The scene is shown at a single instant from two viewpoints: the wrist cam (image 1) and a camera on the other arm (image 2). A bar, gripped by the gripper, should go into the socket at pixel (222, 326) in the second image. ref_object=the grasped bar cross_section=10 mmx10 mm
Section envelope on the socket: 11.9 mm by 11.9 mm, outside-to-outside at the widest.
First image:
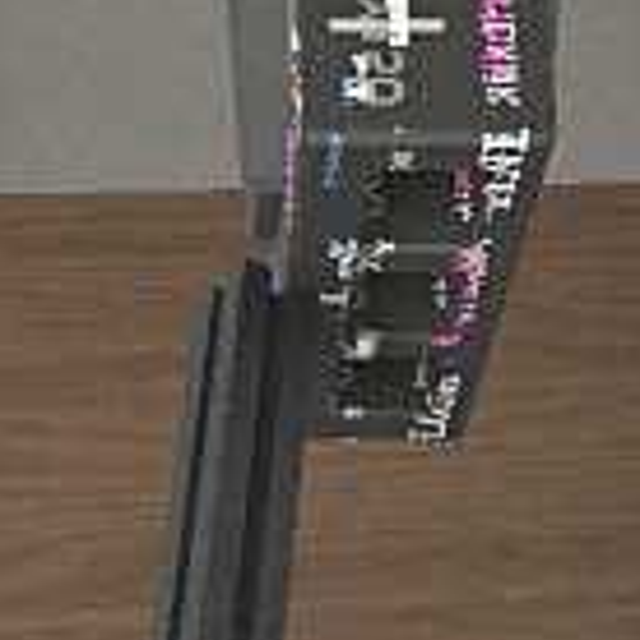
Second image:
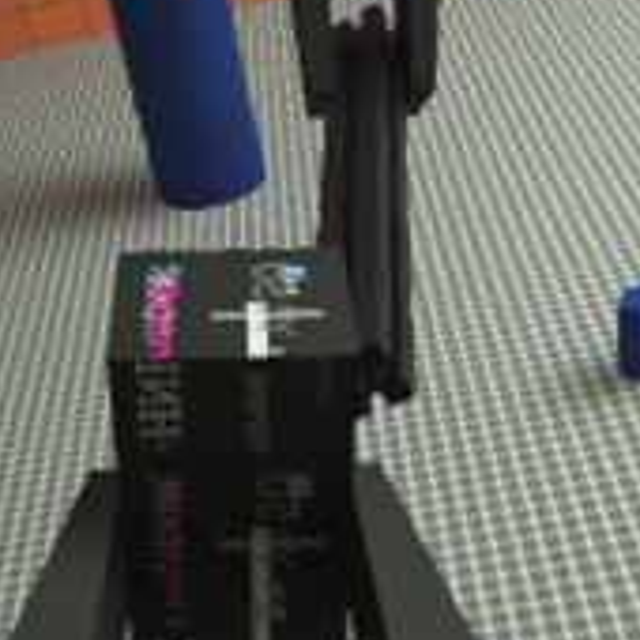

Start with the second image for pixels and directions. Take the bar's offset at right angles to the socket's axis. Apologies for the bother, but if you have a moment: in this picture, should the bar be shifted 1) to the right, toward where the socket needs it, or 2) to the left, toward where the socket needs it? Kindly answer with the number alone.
2
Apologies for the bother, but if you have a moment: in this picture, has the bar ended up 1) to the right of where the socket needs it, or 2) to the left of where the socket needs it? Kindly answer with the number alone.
1
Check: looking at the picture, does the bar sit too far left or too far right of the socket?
Too far right
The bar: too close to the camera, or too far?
Too far
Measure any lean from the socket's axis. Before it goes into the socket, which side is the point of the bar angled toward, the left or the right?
It's angled toward the left.
